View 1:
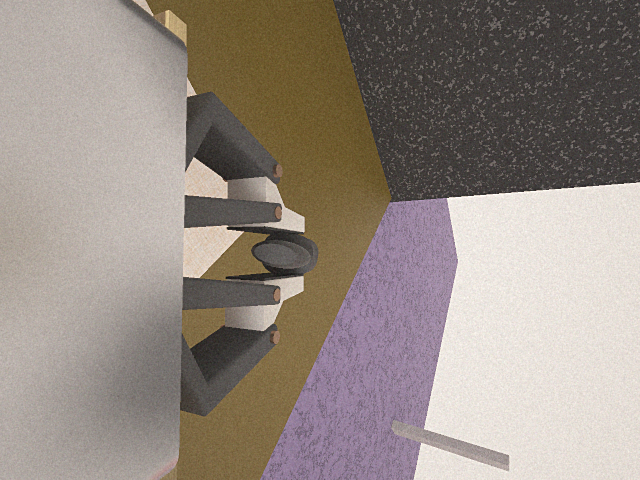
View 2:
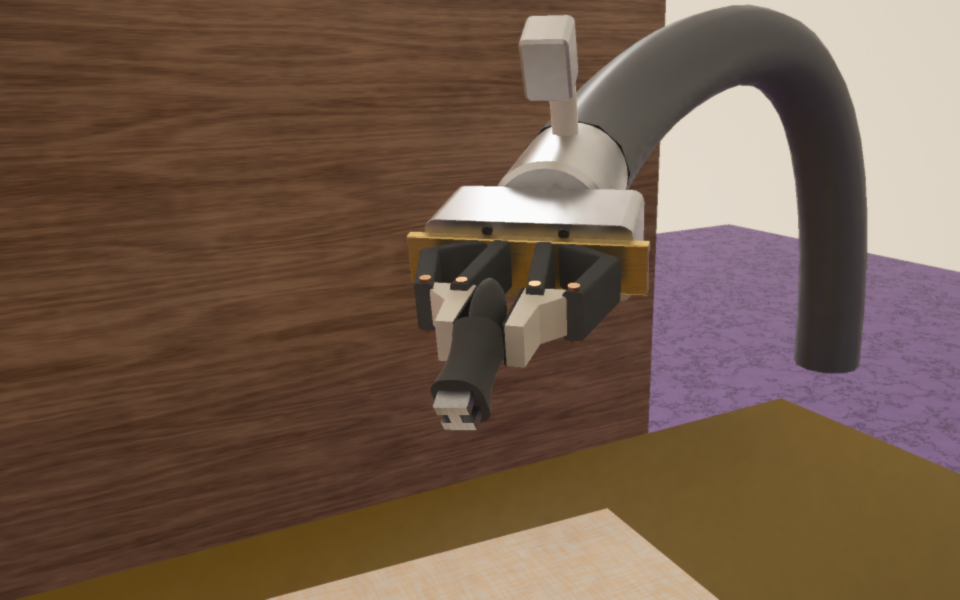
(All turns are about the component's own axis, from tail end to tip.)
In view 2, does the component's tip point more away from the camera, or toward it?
toward
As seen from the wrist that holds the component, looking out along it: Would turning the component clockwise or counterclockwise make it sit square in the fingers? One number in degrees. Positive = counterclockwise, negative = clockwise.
8
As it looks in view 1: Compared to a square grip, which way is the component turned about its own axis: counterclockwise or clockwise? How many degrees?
clockwise, 8°
